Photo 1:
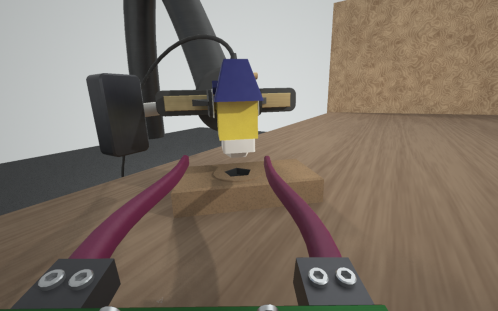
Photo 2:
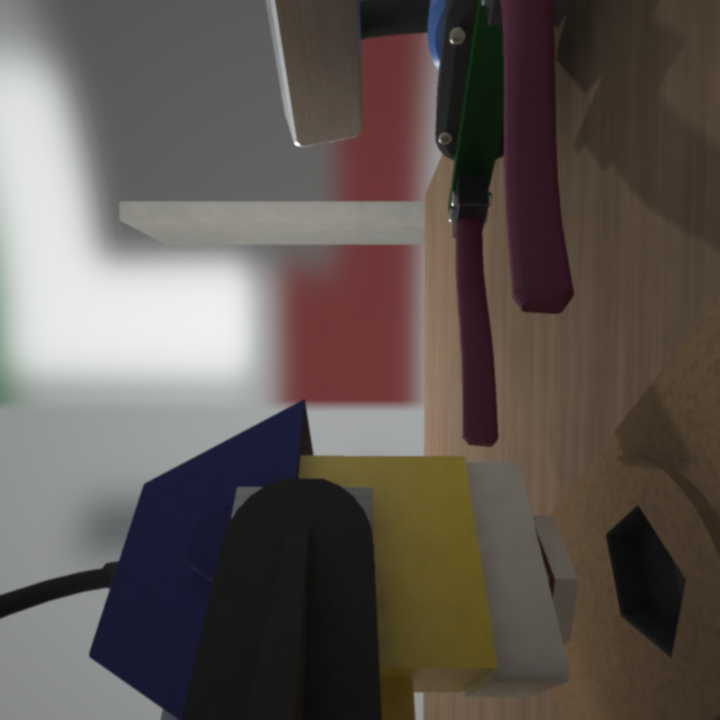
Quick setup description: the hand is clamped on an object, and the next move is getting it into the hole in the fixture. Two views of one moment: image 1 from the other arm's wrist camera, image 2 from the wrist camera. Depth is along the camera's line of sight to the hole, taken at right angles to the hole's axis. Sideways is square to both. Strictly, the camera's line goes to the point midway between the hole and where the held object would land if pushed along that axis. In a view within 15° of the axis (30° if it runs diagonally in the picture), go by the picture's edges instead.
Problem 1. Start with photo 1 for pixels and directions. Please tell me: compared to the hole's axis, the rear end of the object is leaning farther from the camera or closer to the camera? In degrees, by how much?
0 deg
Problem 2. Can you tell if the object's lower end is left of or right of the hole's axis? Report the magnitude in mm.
0.1 mm right
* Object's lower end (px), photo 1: [237, 154]
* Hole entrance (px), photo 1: [238, 172]
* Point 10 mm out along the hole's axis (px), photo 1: [237, 161]
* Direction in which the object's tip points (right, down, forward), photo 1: [0.02, 0.96, 0.26]
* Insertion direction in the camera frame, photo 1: [0.03, 0.97, 0.26]
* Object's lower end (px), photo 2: [554, 576]
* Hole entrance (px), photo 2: [641, 576]
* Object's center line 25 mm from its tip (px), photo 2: [416, 575]
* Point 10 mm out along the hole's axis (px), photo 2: [586, 576]
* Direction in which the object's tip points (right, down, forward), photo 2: [1.00, 0.00, 0.00]
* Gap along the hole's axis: 15.7 mm
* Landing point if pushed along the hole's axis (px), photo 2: [640, 576]
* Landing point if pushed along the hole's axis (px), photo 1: [238, 172]
